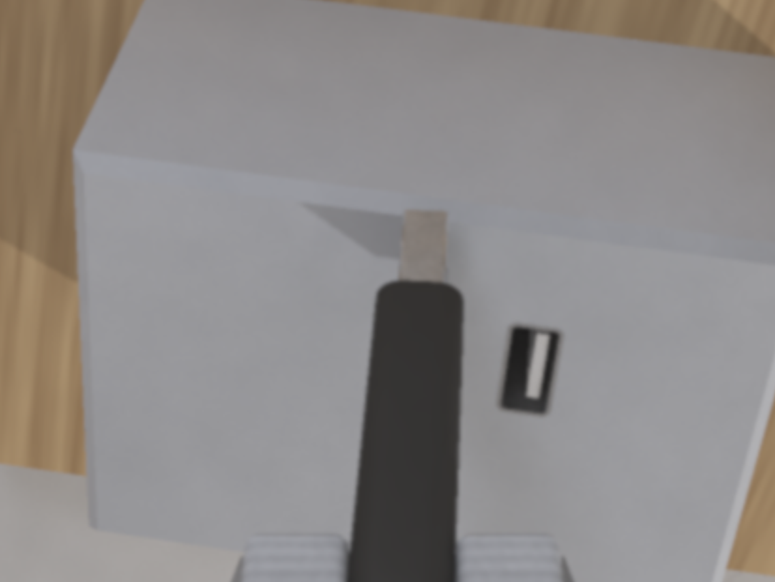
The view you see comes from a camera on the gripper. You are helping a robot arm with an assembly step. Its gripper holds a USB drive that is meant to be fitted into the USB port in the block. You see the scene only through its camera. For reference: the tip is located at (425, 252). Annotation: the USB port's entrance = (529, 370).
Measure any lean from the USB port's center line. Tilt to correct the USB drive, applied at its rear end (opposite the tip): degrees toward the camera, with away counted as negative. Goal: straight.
2°

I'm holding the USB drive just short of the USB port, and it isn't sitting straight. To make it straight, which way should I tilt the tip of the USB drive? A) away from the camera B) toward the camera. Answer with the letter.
A

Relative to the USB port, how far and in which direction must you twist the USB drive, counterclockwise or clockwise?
Twist it 4° clockwise.

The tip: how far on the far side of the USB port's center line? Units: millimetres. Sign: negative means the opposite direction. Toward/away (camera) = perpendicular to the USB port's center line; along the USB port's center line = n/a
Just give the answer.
-17.5

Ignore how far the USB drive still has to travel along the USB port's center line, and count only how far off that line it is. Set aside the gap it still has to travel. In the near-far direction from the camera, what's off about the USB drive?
It's too near the camera.

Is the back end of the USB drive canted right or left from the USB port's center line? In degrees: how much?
Right, 3°

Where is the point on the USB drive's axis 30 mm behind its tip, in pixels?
(409, 499)

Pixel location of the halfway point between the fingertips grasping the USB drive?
(402, 567)

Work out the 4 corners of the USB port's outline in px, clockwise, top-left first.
(512, 325), (560, 331), (546, 414), (499, 408)

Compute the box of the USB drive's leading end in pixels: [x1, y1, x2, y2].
[403, 207, 448, 295]

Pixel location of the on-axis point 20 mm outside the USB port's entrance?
(521, 523)

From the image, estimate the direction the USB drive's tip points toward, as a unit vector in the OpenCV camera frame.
[0.06, -0.53, 0.85]

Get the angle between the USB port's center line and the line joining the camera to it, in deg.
46°

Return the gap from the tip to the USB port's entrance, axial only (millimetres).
2.3 mm

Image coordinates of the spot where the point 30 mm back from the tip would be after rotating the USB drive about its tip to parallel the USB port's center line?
(391, 489)

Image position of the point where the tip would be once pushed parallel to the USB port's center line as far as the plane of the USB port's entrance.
(427, 237)
